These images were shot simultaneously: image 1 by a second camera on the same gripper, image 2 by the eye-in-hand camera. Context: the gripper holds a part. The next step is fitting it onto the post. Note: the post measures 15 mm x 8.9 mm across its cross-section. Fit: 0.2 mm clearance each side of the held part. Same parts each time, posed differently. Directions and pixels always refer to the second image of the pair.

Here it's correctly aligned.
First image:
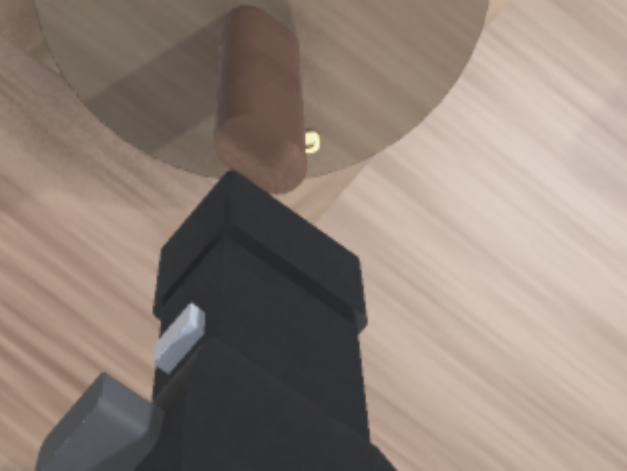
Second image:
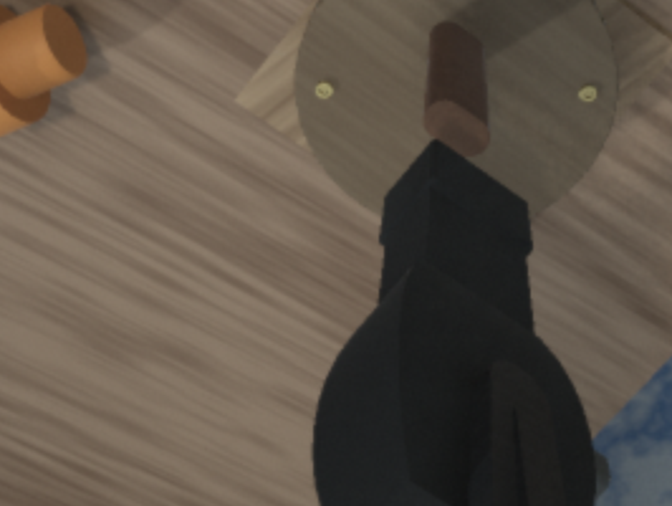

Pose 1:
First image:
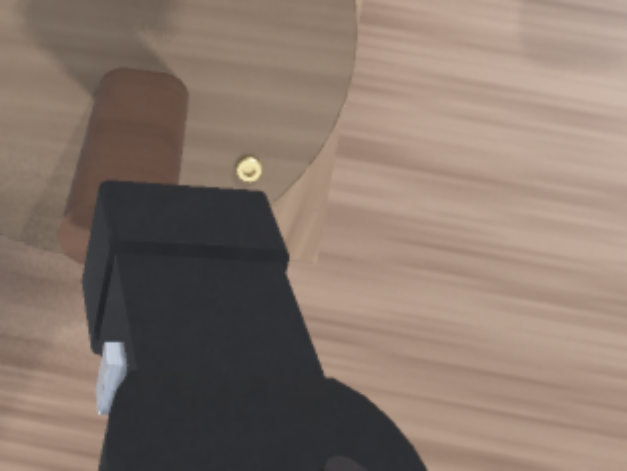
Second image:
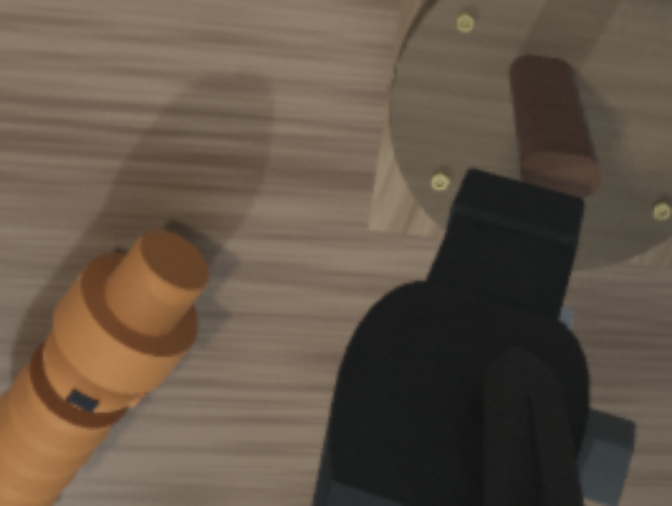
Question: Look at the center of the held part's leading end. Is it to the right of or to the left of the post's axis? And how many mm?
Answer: 9 mm left
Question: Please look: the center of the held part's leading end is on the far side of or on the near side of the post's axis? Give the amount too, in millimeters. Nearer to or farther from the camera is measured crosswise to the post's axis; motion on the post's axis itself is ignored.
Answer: 3 mm to the far side
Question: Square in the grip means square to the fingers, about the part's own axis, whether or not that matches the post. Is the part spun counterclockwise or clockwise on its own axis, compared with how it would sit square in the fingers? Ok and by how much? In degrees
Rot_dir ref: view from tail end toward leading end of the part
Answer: 26° counterclockwise
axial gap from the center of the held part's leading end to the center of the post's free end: 8 mm

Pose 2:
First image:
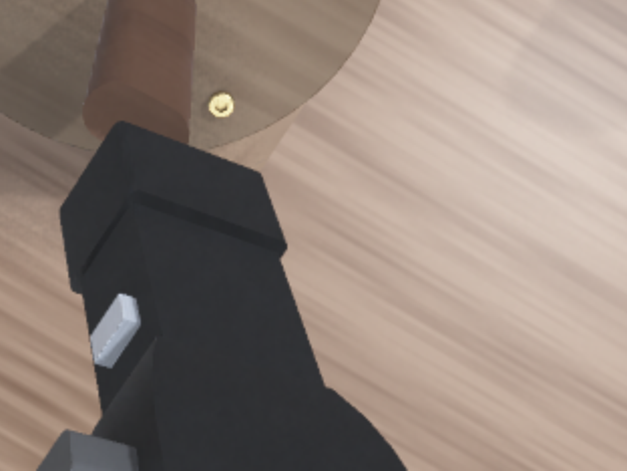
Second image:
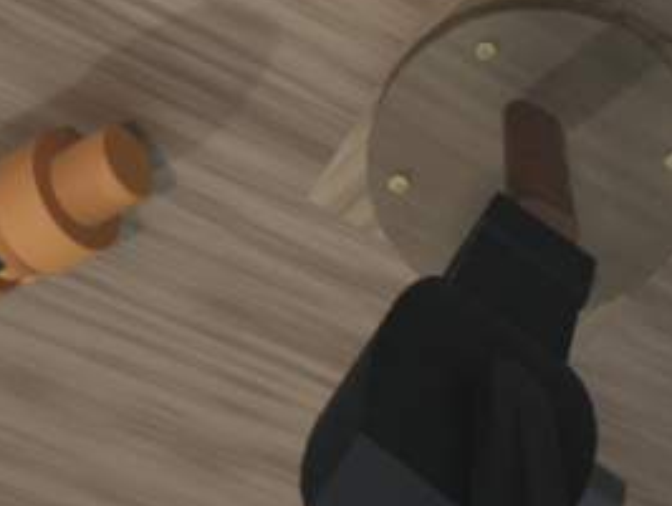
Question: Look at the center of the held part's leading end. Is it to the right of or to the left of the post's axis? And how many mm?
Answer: 4 mm left
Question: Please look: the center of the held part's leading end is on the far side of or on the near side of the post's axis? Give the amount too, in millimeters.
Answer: 3 mm to the near side
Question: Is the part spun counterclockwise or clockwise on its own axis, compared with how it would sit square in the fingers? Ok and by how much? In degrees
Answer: 7° counterclockwise
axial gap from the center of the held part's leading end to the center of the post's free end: 14 mm
